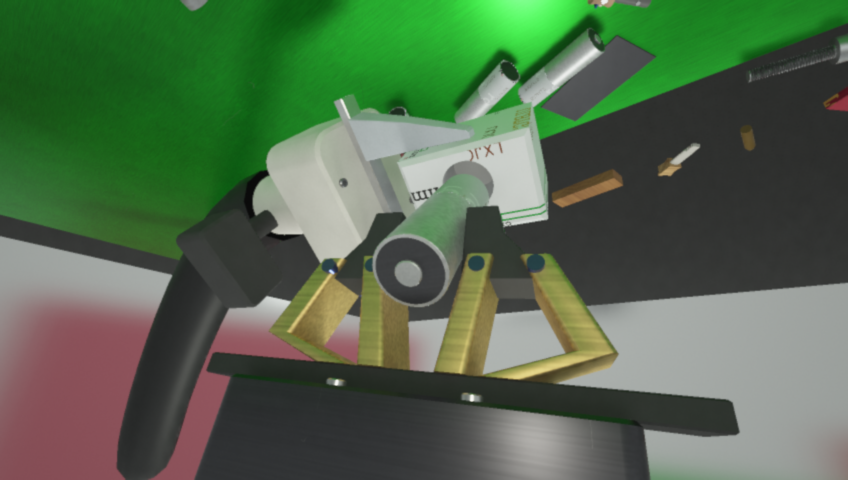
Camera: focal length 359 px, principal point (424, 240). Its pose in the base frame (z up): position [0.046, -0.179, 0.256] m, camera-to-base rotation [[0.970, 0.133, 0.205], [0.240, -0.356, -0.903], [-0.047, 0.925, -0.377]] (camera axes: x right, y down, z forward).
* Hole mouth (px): (467, 185)
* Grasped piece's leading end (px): (464, 198)
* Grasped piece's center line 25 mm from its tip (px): (450, 216)
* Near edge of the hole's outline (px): (476, 162)
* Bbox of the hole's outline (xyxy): [442, 160, 493, 208]
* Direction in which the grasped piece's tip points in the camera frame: [0.30, -0.37, 0.88]
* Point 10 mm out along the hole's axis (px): (463, 195)
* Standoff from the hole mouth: 8 mm
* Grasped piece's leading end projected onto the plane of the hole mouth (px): (467, 190)
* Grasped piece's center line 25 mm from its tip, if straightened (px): (452, 227)
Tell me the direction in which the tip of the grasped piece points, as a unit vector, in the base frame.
[0.42, -0.59, -0.69]
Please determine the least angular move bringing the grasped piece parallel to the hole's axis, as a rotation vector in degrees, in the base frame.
[9, 6, 1]
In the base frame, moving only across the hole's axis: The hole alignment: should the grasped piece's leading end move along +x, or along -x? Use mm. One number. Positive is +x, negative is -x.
-1
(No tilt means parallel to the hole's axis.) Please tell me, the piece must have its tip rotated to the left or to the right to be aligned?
To the left.
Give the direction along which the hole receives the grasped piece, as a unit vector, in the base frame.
[0.35, -0.47, -0.81]
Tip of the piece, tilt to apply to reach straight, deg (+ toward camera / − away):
9.1°
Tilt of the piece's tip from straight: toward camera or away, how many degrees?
Away, 9.1°
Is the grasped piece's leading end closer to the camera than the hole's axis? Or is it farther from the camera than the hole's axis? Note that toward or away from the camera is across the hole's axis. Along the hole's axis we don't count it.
Farther
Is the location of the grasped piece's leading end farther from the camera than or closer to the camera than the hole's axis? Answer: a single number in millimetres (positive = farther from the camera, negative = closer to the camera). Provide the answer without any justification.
+2
